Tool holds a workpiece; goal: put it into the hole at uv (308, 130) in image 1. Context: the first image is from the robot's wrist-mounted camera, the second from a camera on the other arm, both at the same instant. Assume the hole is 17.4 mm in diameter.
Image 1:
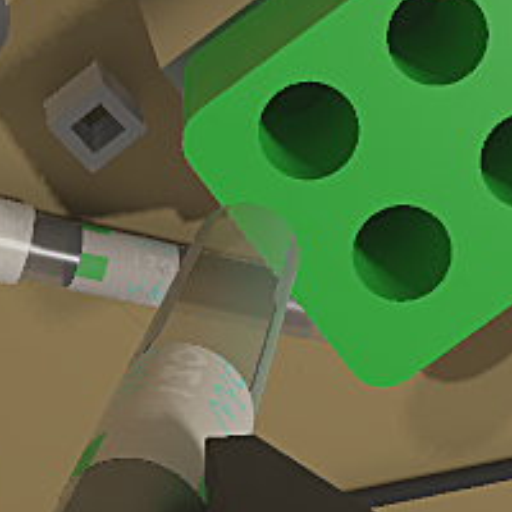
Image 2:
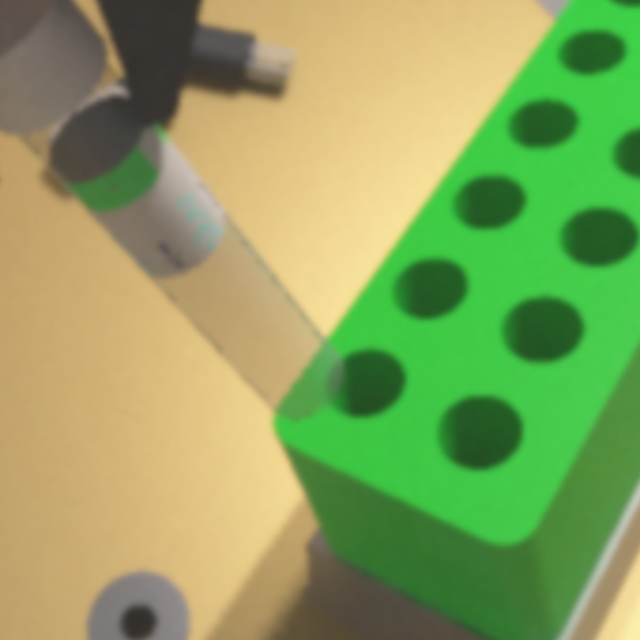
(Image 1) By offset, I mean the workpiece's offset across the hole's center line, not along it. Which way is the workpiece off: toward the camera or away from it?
Away from the camera, 10 mm.

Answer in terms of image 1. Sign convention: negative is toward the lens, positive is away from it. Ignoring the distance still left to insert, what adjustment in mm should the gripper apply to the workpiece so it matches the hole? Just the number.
-10

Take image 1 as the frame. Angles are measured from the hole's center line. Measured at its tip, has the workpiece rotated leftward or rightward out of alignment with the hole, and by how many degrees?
Rightward, 10.6°

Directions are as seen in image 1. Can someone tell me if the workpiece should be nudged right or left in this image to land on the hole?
It should be nudged right.

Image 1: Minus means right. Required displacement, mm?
-14 mm
